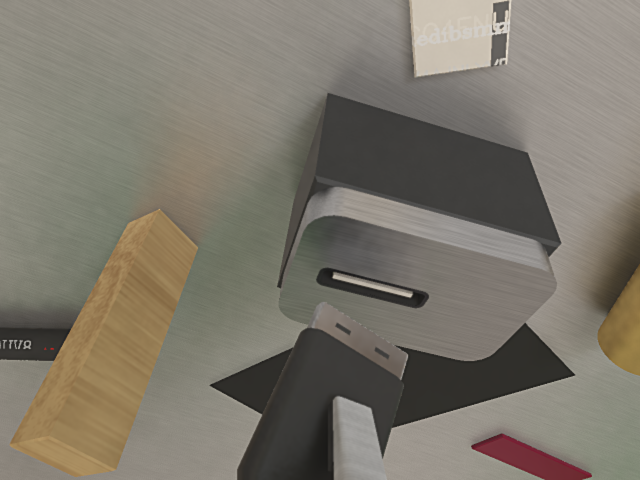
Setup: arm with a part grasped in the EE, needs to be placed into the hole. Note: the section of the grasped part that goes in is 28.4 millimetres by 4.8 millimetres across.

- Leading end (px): [363, 330]
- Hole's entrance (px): [372, 288]
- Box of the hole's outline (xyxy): [319, 269, 426, 306]
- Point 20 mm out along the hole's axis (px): [372, 351]
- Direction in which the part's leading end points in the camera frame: [0.36, -0.73, 0.58]
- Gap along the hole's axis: 9 mm
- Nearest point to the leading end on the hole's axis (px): [372, 315]
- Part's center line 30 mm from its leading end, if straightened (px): [359, 440]
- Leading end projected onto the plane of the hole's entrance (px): [363, 303]
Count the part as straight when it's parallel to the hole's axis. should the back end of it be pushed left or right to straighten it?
right
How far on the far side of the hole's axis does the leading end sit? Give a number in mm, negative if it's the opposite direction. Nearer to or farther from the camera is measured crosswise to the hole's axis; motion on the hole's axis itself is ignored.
+7
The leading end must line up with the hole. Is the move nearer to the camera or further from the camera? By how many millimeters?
Nearer, 7 mm
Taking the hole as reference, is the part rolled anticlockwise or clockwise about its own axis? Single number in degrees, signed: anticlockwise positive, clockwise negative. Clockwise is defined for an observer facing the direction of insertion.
-14
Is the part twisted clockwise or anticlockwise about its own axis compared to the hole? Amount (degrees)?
Clockwise, 14°
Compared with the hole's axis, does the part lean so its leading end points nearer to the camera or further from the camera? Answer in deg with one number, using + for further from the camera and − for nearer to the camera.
-5
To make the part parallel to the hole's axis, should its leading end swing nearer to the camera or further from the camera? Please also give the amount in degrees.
Further, 5°
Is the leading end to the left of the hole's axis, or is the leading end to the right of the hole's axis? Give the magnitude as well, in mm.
Left, 2 mm
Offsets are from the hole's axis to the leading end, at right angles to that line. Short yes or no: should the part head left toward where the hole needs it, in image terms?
No
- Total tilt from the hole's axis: 17°
